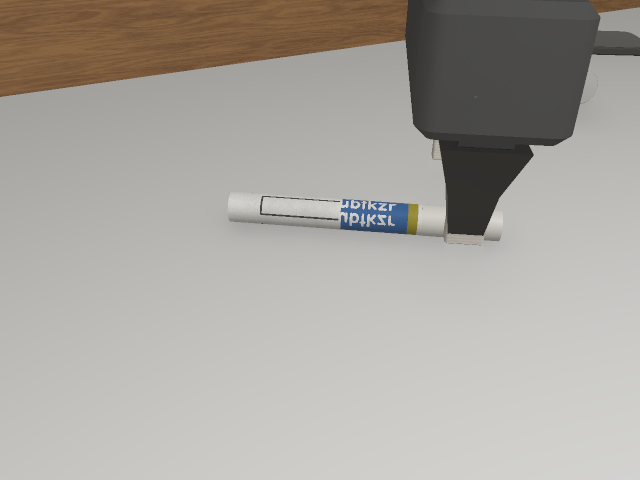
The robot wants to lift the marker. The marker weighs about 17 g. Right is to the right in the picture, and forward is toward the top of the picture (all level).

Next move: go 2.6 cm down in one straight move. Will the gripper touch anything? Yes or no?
Yes
